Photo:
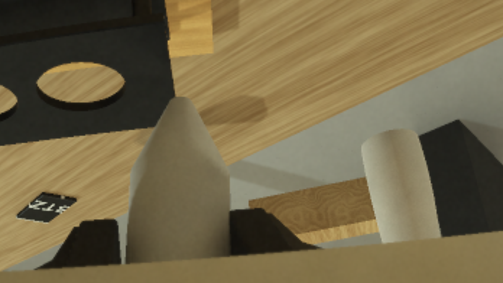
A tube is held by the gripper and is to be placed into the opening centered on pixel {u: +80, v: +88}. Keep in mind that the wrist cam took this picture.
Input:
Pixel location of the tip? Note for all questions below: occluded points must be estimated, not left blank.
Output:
[180, 103]
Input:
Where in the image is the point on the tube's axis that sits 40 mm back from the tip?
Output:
[178, 242]
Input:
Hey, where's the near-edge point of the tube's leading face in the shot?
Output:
[181, 96]
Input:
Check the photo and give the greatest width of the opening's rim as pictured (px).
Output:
90 px
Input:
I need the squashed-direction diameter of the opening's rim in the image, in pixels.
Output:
49 px
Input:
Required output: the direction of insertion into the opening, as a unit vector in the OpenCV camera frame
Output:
[-0.05, -0.93, 0.37]
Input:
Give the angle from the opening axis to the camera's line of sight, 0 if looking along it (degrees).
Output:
57.0°
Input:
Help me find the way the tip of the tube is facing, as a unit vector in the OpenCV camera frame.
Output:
[0.05, -0.90, 0.44]
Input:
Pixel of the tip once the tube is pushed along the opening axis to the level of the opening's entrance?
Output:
[177, 75]
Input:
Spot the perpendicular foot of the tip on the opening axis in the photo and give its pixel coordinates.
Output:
[81, 116]
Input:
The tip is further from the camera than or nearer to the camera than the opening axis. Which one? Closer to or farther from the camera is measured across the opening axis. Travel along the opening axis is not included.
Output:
Nearer
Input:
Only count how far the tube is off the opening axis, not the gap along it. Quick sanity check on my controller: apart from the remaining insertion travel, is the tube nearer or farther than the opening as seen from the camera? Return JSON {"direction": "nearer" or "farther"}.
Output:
{"direction": "nearer"}
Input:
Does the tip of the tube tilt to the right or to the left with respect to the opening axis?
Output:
Right
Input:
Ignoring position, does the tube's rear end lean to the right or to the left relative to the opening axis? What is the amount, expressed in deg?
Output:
Left, 5.9°
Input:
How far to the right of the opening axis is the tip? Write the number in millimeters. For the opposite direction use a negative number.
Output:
26.9
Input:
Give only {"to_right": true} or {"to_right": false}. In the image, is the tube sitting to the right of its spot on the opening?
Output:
{"to_right": true}
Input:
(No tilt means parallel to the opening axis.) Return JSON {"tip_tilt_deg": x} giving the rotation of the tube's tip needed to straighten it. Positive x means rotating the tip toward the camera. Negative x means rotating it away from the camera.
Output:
{"tip_tilt_deg": 4.4}
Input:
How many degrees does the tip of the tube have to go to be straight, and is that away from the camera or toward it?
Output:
4.4°, toward the camera
